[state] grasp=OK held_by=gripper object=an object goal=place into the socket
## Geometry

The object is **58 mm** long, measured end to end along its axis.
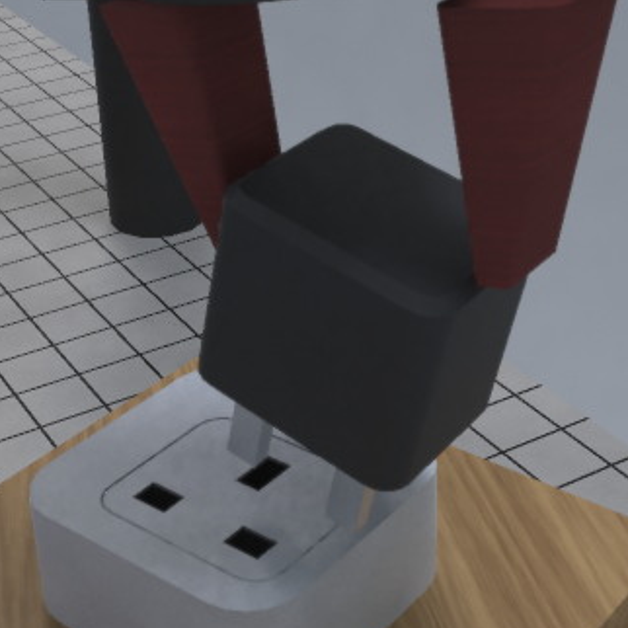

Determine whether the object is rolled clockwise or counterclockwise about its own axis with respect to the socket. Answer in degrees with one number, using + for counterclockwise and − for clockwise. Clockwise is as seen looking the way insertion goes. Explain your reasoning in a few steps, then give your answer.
Across its leading end, its midline runs from [264, 420] to [389, 501]
Matched to the socket, that would run from [266, 418] to [387, 503]
So it's rolled about 2° counterclockwise
=> +2
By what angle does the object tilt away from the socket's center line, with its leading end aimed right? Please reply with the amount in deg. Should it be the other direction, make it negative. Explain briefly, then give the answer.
Leading end at [325, 460]
50 mm back along its center line: [376, 241]
If it were straight, that would be at [316, 212]
The difference has a component of 56.2 px right
At about 6.05 px/mm, that's 56.2 / 6.05 = 9.3 mm
Its top leans asin(9.3 / 50) = 11° that way, so its leading end points left
=> -11
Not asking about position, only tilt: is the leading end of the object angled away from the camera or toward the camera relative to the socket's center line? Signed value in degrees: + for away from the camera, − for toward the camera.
+10
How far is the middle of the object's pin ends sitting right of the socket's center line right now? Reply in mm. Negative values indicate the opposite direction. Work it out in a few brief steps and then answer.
Leading end at [325, 460], socket at [237, 492]
Gap along the axis ≈ 6.4 mm
Pushed straight in, it lands at [326, 488]
Its miss has a component of 89.3 px right
Scale that way ≈ 5.44 px/mm
Offset = 89.3 / 5.44 = 16.4 mm
=> +16.4
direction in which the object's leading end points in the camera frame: [-0.14, 0.82, 0.56]
